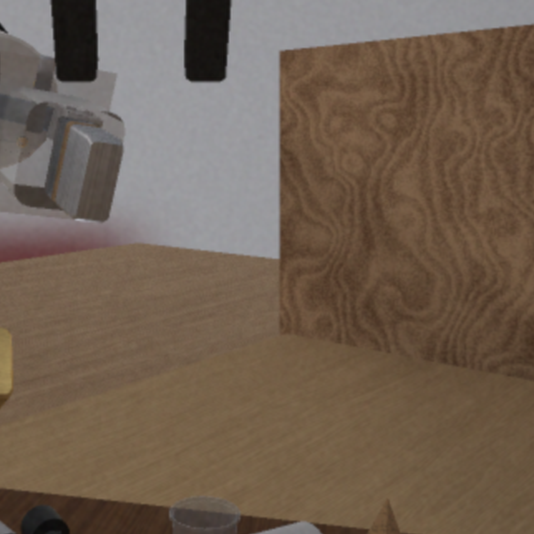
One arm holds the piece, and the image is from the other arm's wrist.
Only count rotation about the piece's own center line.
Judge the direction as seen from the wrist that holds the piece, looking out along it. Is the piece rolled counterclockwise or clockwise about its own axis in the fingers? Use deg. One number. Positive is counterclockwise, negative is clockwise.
-4.9
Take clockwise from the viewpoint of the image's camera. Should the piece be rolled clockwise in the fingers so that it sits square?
yes
